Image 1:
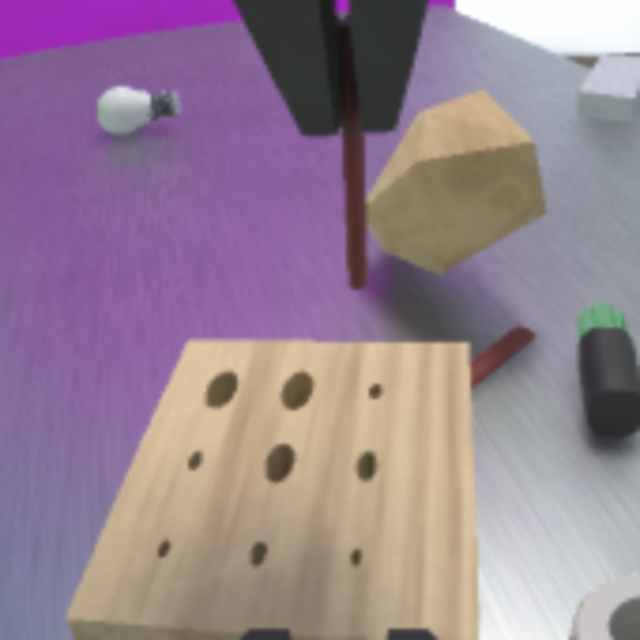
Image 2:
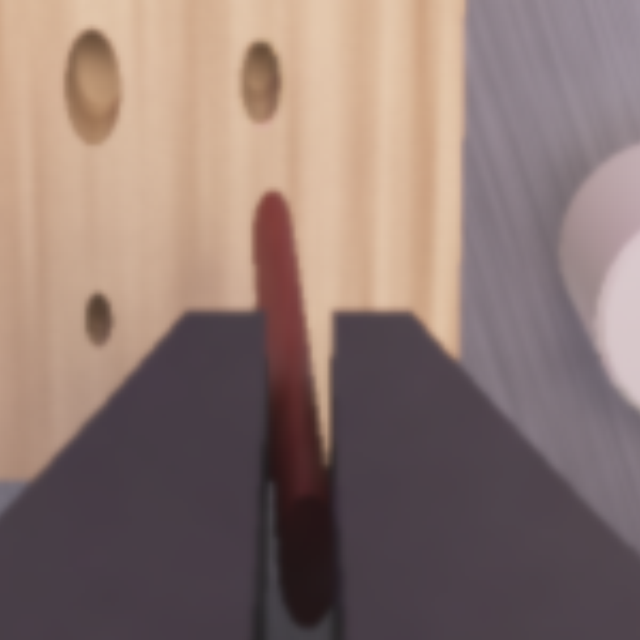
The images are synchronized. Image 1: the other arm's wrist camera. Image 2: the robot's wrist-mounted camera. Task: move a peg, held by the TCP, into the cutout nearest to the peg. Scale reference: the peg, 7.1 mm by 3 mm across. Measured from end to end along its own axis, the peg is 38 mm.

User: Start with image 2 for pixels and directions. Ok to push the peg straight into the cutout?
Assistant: Yes. It's lined up and straight, so slide it straight in.
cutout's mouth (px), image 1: [367, 464]
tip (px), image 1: [358, 279]
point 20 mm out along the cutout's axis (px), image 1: [363, 363]
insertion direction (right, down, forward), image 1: [0.05, 0.81, 0.58]
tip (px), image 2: [272, 237]
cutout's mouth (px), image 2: [261, 84]
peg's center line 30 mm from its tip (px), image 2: [298, 473]
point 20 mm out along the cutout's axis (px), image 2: [268, 164]
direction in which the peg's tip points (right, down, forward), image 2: [-0.06, -0.19, 0.98]
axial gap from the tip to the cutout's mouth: 34.5 mm
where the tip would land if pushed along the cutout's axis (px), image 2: [258, 83]
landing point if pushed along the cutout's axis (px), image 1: [365, 464]
